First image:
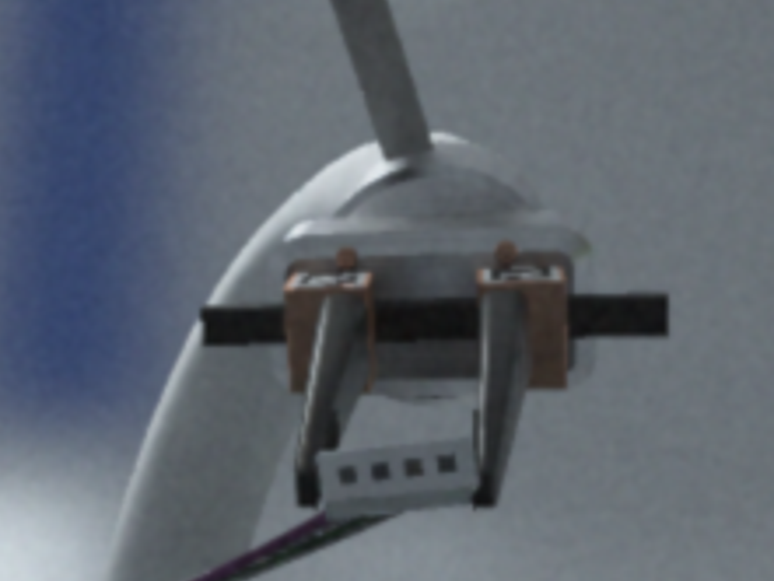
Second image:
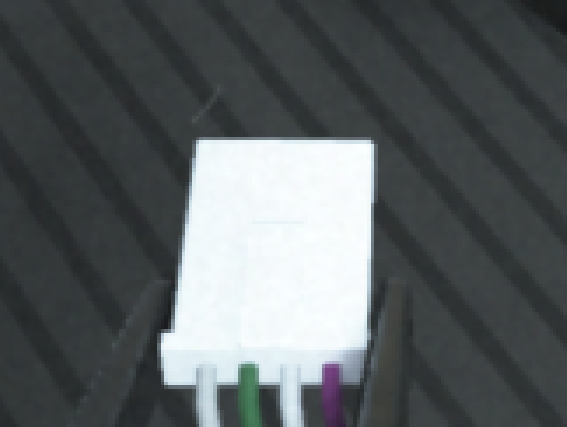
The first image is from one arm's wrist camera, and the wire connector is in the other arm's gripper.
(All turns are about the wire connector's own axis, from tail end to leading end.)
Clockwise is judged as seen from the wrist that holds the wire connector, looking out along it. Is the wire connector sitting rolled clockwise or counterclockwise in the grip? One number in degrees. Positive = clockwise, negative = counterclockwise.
+6.9
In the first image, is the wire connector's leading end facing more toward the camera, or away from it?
toward
